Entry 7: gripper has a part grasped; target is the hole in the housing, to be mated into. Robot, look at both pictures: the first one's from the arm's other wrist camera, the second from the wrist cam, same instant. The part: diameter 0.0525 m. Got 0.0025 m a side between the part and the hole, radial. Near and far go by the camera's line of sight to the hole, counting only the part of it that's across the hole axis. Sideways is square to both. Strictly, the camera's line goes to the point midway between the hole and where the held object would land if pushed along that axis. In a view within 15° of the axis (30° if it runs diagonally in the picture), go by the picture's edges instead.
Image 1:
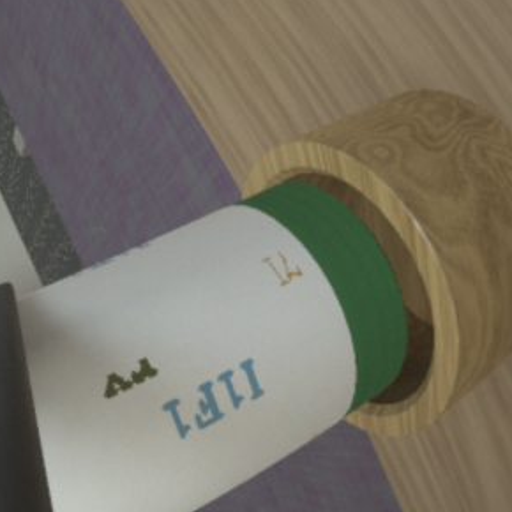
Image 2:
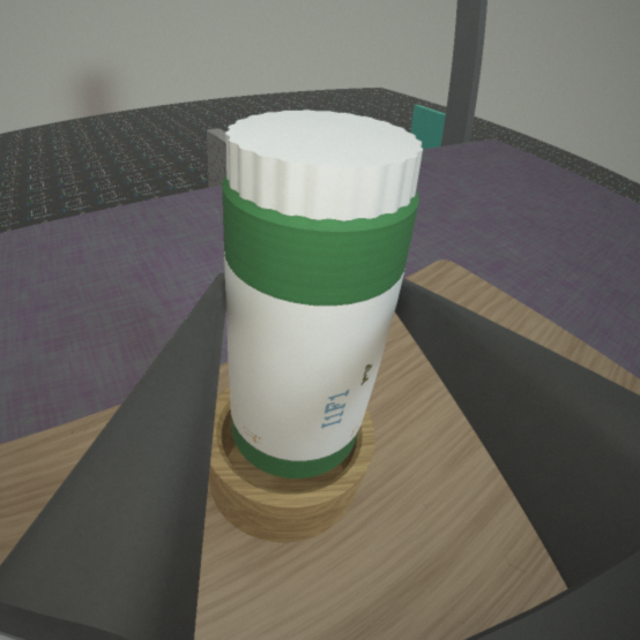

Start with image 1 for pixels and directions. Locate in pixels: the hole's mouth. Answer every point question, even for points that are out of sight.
(333, 296)
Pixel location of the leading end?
(327, 288)
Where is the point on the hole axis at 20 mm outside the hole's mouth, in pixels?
(265, 335)
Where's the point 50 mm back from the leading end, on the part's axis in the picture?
(139, 390)
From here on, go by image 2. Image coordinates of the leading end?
(294, 427)
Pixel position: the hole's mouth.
(290, 430)
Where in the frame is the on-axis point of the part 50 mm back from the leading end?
(305, 345)
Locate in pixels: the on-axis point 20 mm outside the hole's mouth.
(293, 402)
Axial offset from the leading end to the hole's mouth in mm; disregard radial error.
0 mm
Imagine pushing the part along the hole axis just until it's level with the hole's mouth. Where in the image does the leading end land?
(294, 427)
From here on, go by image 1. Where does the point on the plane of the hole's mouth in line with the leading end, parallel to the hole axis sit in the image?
(328, 288)
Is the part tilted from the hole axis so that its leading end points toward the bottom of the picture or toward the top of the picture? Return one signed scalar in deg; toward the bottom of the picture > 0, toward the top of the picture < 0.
0
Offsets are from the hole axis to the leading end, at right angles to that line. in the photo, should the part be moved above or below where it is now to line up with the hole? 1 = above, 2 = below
2
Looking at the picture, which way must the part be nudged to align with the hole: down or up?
Down
